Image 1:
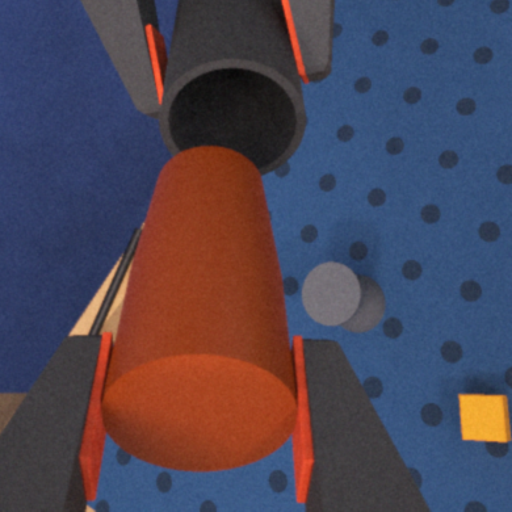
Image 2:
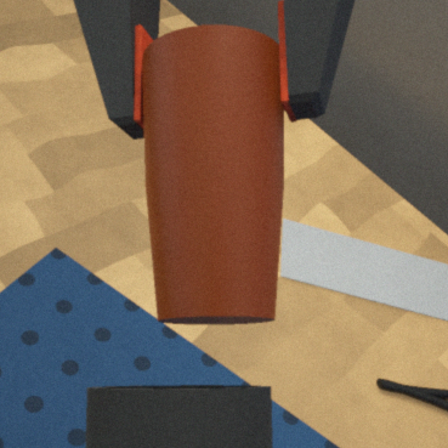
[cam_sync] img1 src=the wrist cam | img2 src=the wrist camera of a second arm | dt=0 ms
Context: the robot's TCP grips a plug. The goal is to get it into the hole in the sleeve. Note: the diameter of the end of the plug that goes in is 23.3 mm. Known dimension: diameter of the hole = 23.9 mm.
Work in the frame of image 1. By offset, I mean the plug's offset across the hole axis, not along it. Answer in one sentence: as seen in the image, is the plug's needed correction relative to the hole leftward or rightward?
Its needed correction is rightward.
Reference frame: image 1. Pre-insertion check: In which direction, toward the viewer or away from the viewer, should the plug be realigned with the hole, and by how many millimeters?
Toward the viewer, 7.3 mm
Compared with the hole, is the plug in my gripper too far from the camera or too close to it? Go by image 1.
It's too far from the camera.
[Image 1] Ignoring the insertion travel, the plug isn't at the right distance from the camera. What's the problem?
It's too far from the camera.
